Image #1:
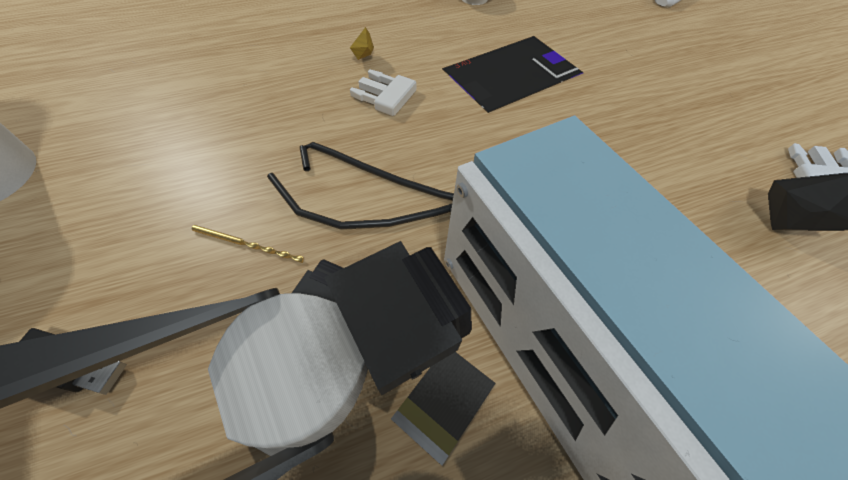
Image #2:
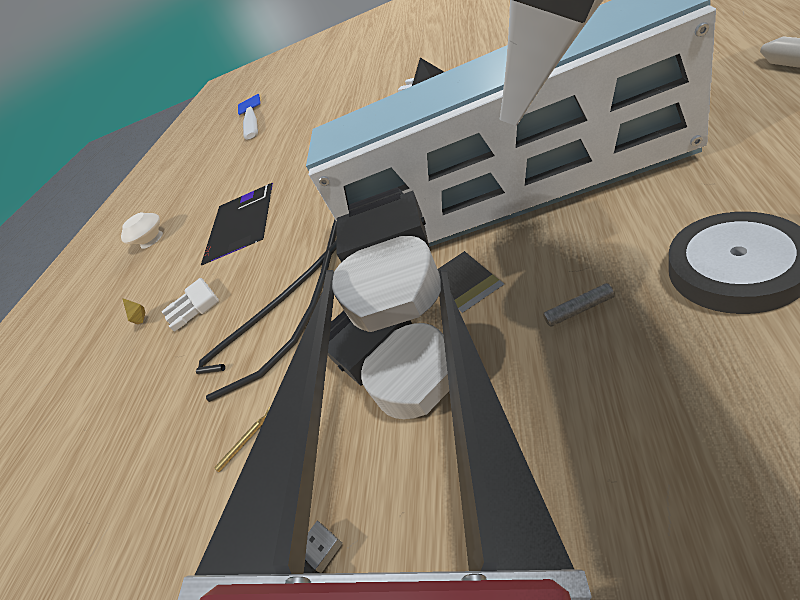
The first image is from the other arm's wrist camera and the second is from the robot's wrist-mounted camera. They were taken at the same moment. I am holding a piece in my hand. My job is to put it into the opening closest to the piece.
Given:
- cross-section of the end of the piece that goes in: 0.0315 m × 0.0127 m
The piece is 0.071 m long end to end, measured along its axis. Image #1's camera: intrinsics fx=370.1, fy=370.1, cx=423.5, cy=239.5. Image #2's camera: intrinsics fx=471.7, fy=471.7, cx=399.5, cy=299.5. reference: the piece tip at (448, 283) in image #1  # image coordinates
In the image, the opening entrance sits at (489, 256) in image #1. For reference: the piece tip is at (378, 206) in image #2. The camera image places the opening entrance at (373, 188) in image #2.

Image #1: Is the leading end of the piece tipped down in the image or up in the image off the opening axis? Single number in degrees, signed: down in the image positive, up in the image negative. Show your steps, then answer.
Leading end at (448, 283)
50 mm back along its center line: (299, 363)
If it were straight, that would be at (296, 357)
The difference has a component of 6.8 px down in the image
At about 3.57 px/mm, that's 6.8 / 3.57 = 1.9 mm
Its tail end leans asin(1.9 / 50) = 2° that way, so its leading end points up in the image
=> -2
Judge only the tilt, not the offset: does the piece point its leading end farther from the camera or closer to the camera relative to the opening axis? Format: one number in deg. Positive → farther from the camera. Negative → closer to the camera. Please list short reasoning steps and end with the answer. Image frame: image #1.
If it were straight, the piece would be seen about 74° from end-on
It's seen about 75° from end-on
Its tail end leans 75 - 74 = 1° farther from the camera, so its leading end points closer to the camera
=> -1
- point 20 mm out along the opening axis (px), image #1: (437, 281)
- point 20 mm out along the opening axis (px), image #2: (373, 211)
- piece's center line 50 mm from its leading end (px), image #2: (386, 277)
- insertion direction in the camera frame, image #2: [-0.06, -0.69, 0.72]
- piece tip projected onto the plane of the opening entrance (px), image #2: (377, 186)
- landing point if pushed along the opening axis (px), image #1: (494, 261)
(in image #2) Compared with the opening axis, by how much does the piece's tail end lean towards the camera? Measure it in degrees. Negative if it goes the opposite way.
-1
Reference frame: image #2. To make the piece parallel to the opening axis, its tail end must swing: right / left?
left
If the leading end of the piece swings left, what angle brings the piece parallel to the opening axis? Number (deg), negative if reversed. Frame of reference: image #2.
-2
